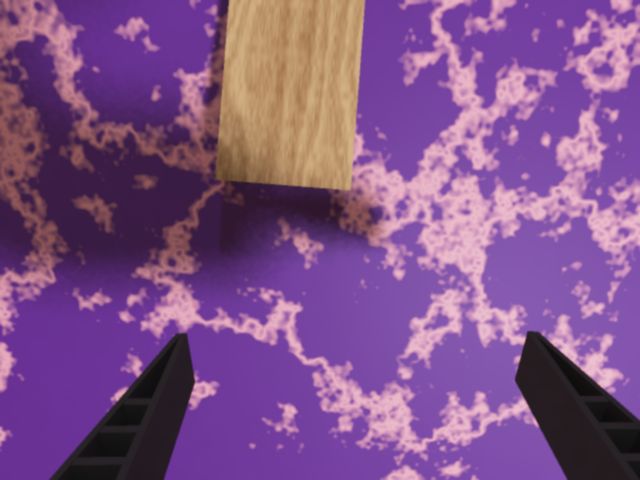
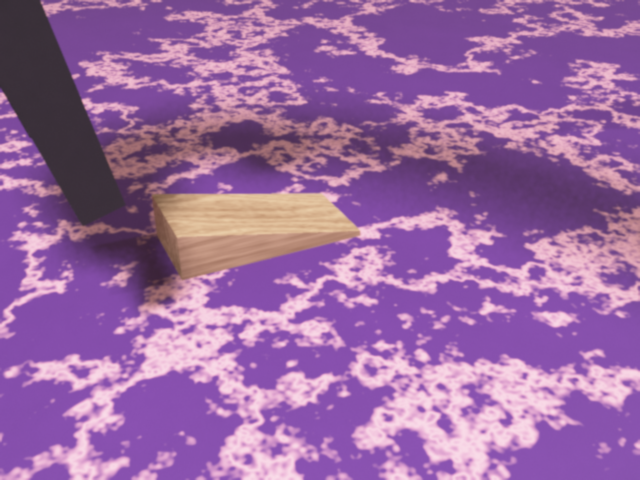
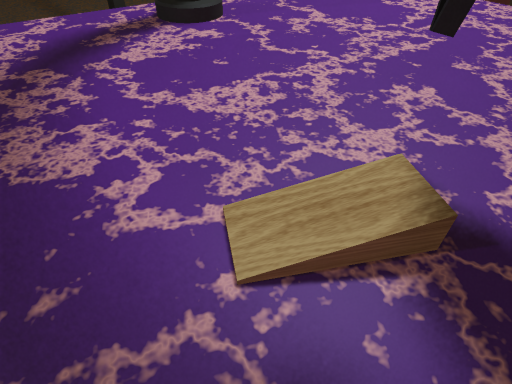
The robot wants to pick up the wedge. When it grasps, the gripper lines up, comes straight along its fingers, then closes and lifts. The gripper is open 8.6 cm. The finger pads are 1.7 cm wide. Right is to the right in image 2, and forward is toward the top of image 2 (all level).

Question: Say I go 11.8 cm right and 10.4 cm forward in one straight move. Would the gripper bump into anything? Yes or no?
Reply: No
